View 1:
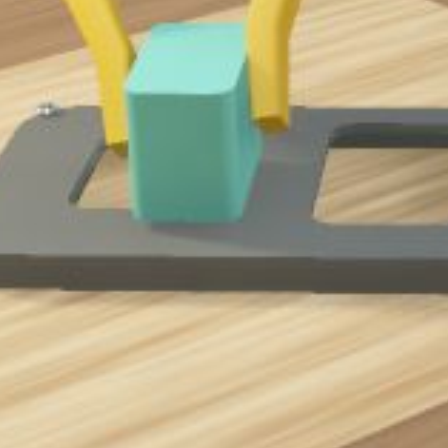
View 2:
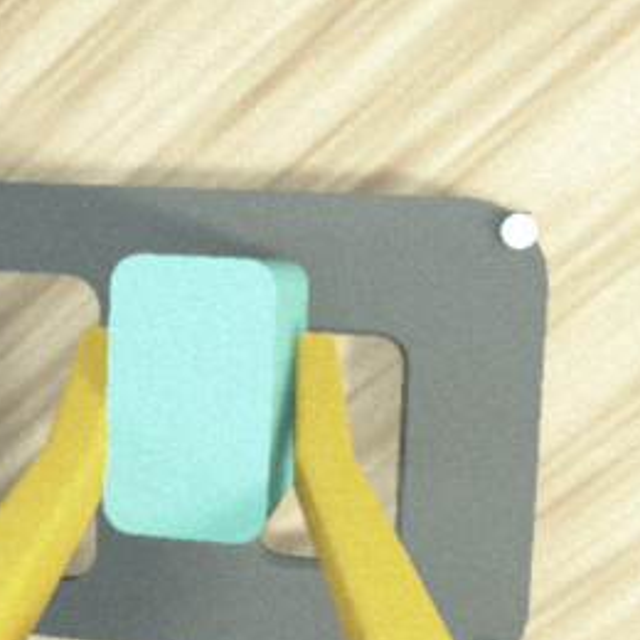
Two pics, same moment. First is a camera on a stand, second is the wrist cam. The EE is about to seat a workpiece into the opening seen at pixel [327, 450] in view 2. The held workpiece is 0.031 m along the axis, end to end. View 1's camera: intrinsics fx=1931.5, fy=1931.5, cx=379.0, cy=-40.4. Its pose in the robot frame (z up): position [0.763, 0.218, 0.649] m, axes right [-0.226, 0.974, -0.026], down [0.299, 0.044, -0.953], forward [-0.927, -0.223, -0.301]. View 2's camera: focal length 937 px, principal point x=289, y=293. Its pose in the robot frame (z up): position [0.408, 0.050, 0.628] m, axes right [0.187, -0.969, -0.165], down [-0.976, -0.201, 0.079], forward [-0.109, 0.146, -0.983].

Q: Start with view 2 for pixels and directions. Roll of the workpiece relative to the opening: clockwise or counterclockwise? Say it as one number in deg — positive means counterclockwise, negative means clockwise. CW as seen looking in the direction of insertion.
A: 0
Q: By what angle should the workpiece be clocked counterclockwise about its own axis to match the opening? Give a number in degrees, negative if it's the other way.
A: 0
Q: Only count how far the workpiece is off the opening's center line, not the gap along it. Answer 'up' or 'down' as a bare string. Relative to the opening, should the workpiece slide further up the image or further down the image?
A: down
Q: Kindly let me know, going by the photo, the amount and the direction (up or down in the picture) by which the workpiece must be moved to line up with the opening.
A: Down, 14.2 mm
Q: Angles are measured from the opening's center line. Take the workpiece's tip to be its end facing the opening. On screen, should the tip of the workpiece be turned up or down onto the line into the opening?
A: up
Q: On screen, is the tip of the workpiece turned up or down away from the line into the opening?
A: down
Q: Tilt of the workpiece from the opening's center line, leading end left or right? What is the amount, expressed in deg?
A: 0 degrees
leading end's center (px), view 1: x=199, y=180
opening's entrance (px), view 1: x=141, y=169
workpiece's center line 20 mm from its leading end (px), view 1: x=194, y=101
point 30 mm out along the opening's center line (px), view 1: x=133, y=51
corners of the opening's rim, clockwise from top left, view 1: x=107, y=134, x=207, y=135, x=178, y=206, x=69, y=205
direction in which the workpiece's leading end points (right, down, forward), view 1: [0.03, 0.94, 0.34]
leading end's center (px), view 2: x=235, y=372
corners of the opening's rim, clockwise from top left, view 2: x=262, y=331, x=403, y=339, x=392, y=570, x=254, y=557
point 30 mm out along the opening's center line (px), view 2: x=301, y=500
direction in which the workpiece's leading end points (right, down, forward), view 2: [0.17, -0.04, 0.99]
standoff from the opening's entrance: 3.3 mm
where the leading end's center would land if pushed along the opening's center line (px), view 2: x=239, y=369
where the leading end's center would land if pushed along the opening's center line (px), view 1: x=200, y=193
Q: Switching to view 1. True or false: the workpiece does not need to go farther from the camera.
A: False
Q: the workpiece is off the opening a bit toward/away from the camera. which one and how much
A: toward, 16.6 mm
